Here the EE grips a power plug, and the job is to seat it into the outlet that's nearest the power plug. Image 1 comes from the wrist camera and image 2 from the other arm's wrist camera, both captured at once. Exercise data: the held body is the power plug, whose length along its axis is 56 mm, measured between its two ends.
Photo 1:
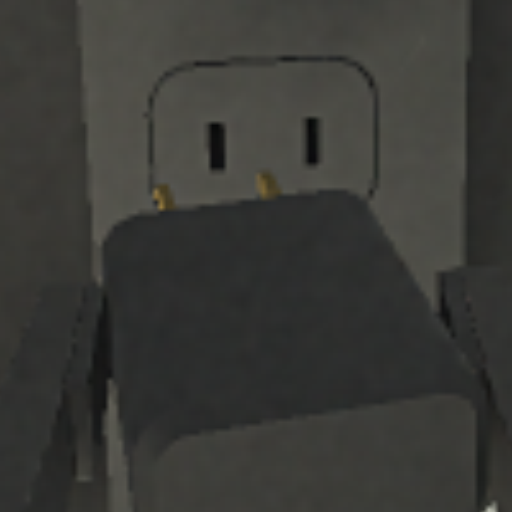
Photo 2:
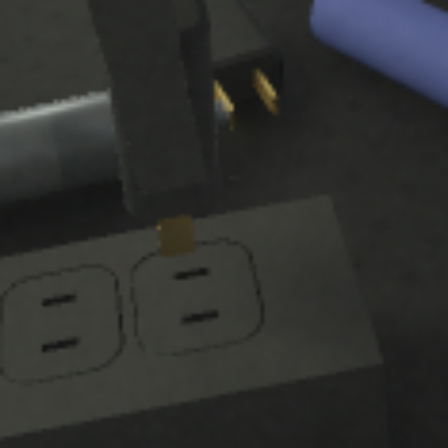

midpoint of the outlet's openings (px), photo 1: x=264, y=144
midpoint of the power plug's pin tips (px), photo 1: x=215, y=201
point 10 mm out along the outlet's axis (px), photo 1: x=270, y=180
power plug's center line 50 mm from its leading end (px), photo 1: x=304, y=441
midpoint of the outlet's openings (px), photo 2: x=195, y=295
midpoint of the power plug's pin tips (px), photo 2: x=174, y=229
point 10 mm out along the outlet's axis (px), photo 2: x=187, y=256
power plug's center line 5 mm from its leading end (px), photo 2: x=172, y=211
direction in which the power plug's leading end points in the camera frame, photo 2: [-0.03, 0.59, 0.81]
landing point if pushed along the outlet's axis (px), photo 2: x=183, y=273
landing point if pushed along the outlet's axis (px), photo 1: x=212, y=159

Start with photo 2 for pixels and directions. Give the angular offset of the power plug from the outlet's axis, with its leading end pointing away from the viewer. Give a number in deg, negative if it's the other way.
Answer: 7

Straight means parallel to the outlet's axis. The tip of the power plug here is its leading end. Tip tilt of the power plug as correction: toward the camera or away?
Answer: As correction, the tip should be tilted 7° toward the camera.

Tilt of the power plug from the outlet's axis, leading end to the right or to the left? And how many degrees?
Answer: left, 4°

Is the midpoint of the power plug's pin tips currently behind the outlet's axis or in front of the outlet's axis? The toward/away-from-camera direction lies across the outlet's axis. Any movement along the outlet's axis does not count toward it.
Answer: behind

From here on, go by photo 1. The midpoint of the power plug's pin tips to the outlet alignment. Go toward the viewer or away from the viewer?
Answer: toward

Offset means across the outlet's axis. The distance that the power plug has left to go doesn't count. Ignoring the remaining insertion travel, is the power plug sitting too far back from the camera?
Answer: Yes.
